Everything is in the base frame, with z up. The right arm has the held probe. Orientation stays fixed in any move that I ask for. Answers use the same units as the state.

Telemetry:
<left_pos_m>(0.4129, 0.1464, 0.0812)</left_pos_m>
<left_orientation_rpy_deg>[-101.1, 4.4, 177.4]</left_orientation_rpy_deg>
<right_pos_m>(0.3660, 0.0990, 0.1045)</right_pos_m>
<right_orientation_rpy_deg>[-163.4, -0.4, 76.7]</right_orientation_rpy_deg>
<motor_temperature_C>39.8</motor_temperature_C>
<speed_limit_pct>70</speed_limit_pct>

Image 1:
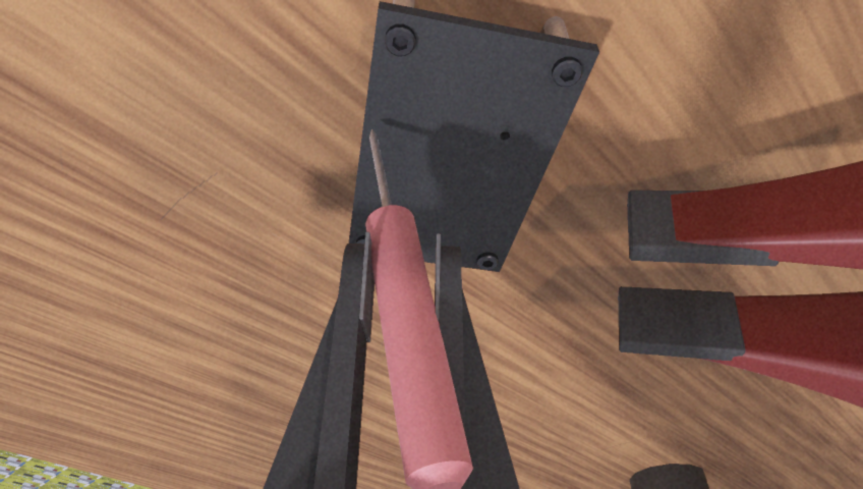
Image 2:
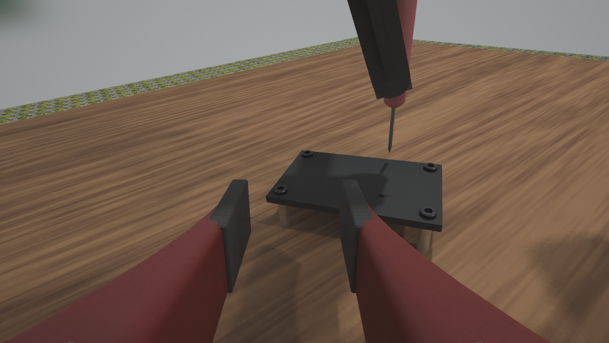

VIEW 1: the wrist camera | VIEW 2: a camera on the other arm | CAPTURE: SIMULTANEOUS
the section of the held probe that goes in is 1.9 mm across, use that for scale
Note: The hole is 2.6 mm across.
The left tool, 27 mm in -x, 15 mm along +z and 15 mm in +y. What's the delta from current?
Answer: (-0.0270, 0.0150, 0.0150)
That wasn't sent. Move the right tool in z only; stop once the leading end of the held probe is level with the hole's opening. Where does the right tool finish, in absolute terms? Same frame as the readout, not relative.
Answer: (0.3660, 0.0990, 0.0993)
